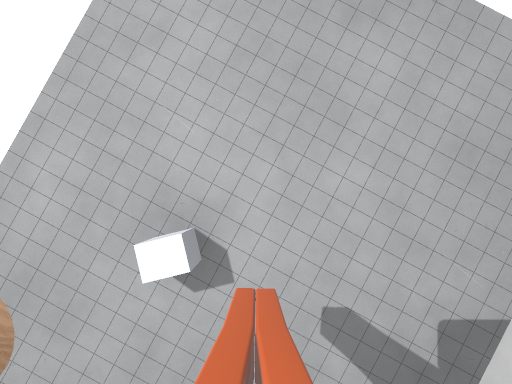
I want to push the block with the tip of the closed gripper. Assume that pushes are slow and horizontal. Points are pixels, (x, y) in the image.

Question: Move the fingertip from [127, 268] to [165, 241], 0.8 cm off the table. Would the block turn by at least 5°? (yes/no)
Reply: yes
